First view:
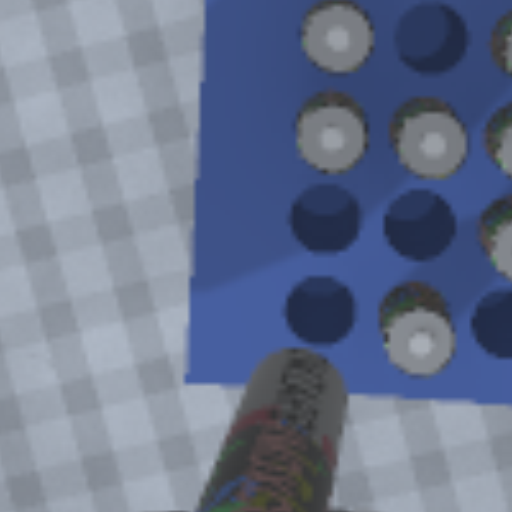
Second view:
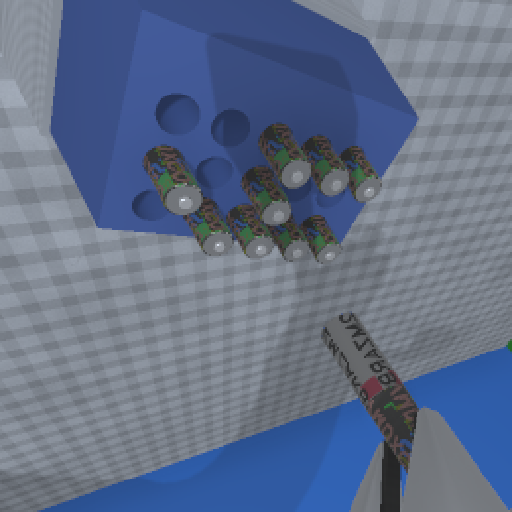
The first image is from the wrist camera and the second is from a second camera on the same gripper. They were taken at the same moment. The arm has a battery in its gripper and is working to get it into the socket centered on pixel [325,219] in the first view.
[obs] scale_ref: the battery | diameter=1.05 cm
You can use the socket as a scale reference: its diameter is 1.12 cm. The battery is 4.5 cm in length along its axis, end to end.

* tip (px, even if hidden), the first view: (297, 396)
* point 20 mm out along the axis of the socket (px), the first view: (326, 247)
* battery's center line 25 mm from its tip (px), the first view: (269, 494)
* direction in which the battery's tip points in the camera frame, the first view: [0.13, -0.06, 0.99]
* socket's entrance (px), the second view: (230, 128)
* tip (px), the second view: (339, 326)
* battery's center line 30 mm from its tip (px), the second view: (403, 425)
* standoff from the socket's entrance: 70 mm
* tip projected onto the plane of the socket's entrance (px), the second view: (218, 113)
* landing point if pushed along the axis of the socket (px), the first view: (303, 247)

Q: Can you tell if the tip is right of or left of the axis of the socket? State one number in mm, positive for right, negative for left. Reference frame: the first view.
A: -3

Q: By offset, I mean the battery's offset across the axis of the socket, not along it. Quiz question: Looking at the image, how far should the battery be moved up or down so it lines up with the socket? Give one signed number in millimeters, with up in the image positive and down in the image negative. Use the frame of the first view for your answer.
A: +4 mm

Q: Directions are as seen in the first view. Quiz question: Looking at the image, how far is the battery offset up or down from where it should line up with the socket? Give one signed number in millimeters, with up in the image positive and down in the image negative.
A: -4 mm

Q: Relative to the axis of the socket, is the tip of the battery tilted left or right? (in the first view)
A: right

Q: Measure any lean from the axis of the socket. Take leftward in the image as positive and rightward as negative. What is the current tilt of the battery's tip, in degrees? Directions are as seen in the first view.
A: -4.7°
